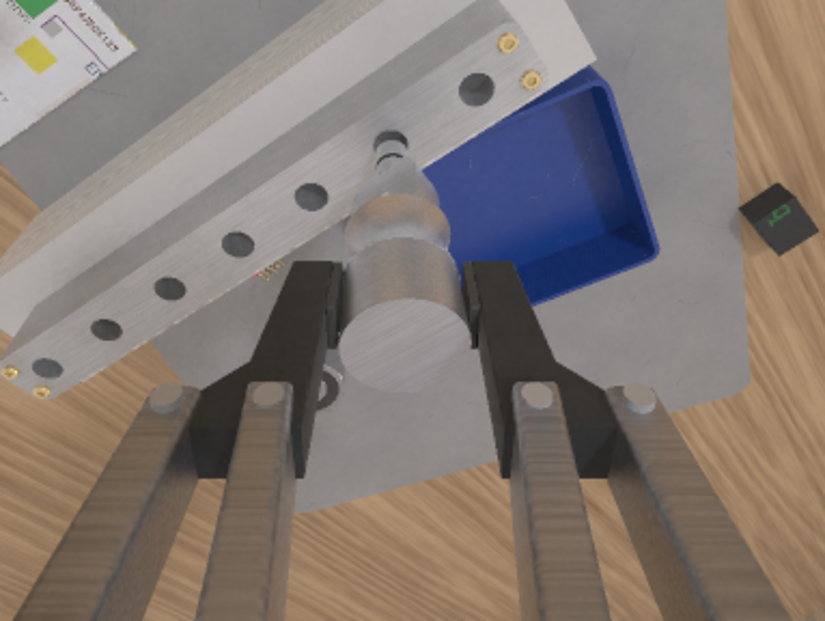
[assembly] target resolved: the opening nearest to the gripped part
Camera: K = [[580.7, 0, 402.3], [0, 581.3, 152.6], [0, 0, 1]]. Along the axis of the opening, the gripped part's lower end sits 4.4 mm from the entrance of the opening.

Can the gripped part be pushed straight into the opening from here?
Yes. It's lined up and straight, so guide it straight in.
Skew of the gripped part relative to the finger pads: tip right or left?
Left
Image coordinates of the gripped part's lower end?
[391, 153]
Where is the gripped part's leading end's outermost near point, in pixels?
[390, 140]
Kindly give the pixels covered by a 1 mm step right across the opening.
3.2
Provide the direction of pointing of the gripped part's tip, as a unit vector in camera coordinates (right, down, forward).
[-0.05, -0.49, 0.87]
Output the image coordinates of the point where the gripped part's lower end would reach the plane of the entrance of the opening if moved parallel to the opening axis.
[390, 146]
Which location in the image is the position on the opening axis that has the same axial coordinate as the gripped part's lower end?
[391, 152]
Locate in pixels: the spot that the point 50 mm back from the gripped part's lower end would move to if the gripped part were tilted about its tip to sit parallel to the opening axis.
[402, 260]
